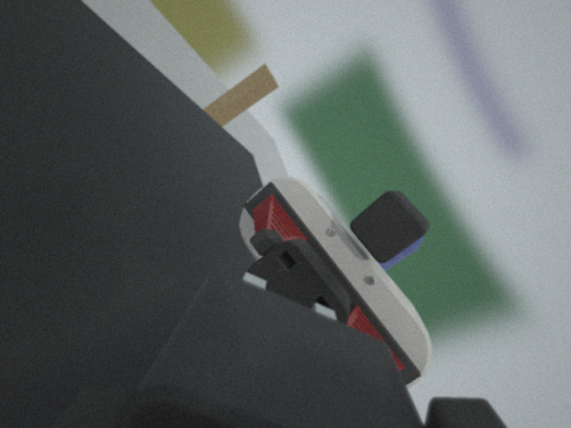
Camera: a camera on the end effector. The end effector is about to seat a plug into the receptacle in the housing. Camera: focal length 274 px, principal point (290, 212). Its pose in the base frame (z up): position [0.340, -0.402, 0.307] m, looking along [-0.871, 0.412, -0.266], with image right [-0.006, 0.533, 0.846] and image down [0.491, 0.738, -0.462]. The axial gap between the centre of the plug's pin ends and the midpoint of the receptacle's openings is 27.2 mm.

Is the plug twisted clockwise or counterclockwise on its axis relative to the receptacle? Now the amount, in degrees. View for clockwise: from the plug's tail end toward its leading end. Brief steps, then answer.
Across its leading end, its midline runs from (243, 277) to (330, 315)
Matched to the receptacle, that would run from (254, 263) to (319, 327)
So it's rolled about 22° counterclockwise
So: 22 deg counterclockwise
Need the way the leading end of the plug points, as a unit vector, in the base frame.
[-0.97, 0.20, -0.12]
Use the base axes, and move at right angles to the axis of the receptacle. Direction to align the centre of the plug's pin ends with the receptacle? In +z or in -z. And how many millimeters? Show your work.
Move right ≈ -0.9 mm, along [0.21, 0.41, 0.89]
Move down in the image ≈ 1.8 mm, along [0.52, 0.72, -0.45]
z: -0.9 × 0.89 + 1.8 × -0.45 = -1.6 mm
So: 1.6 mm -z
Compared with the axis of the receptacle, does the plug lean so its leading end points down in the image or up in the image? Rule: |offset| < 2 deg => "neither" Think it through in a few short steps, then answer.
Leading end at (288, 296)
30 mm back along its center line: (285, 388)
If it were straight, that would be at (246, 339)
The difference has a component of 49.9 px down in the image
At about 5.5 px/mm, that's 49.9 / 5.5 = 9.1 mm
Its tail end leans asin(9.1 / 30) = 18° that way, so its leading end points up in the image
So: up
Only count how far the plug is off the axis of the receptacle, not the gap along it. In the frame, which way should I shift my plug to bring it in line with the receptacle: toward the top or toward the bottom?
bottom
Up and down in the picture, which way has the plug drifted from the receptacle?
Up
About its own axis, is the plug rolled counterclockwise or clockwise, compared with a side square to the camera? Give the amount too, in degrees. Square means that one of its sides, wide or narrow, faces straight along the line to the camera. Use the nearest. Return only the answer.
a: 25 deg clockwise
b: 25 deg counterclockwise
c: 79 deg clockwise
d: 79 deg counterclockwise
a
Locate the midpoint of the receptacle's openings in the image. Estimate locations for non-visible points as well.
(303, 282)
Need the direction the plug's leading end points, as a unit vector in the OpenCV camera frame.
[0.01, -0.27, 0.96]
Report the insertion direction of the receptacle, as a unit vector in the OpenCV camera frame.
[0.25, 0.03, 0.97]
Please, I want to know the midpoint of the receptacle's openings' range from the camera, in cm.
11.0 cm
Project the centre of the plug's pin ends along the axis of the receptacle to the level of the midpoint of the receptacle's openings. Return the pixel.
(306, 278)
